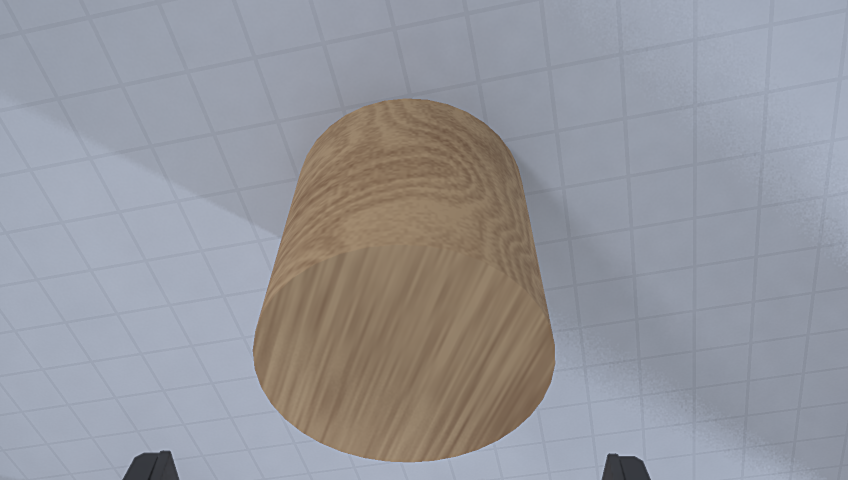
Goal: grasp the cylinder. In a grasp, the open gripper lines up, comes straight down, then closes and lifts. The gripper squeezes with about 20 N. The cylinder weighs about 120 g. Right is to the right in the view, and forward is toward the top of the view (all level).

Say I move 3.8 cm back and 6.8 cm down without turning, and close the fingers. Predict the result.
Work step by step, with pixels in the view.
Open fingertips: (275, 346) and (533, 348)
Their height above the table: 2.9 cm
Way in: clear.
The fingers overlap it by 3.4 cm from their tips.
They only catch its edge, so the first finger pushes it aside.
Answer: A finger catches its edge, and pushes it aside.

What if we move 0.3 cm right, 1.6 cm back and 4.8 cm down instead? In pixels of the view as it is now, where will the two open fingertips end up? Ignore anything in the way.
(262, 334) and (563, 336)

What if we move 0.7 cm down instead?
(188, 433) and (594, 436)

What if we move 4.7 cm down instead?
(238, 286) and (560, 288)

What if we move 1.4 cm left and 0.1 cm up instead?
(91, 471) and (518, 474)
